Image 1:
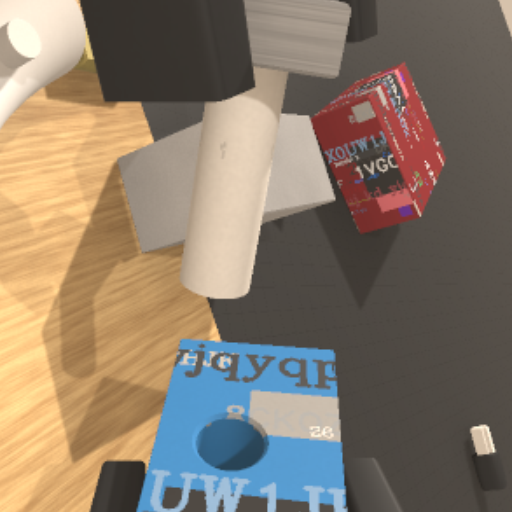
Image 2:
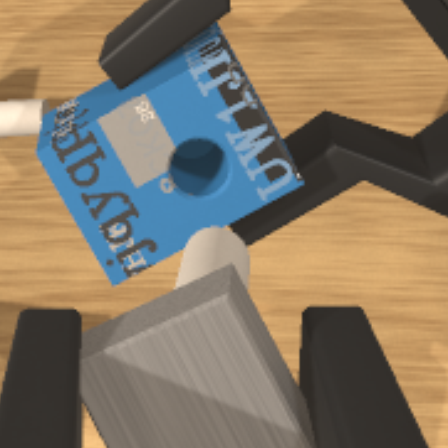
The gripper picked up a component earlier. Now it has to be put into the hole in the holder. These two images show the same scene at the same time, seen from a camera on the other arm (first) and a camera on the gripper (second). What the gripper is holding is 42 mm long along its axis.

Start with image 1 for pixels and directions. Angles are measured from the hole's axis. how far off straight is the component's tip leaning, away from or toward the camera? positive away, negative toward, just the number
-7°

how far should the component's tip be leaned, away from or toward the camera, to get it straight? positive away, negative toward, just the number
+7°

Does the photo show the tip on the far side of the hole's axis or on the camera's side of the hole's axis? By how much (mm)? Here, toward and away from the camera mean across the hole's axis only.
Far side, 1.7 mm

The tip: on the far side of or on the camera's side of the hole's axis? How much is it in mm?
Far side, 1.7 mm
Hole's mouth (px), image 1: (230, 440)
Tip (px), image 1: (214, 281)
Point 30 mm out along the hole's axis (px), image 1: (230, 277)
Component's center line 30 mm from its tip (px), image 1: (247, 78)
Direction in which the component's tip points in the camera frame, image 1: [-0.14, 0.95, 0.27]
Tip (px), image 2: (216, 259)
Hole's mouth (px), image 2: (199, 169)
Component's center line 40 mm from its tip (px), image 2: (191, 411)
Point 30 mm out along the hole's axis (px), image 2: (218, 247)
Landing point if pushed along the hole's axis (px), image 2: (199, 184)
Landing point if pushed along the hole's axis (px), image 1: (215, 432)
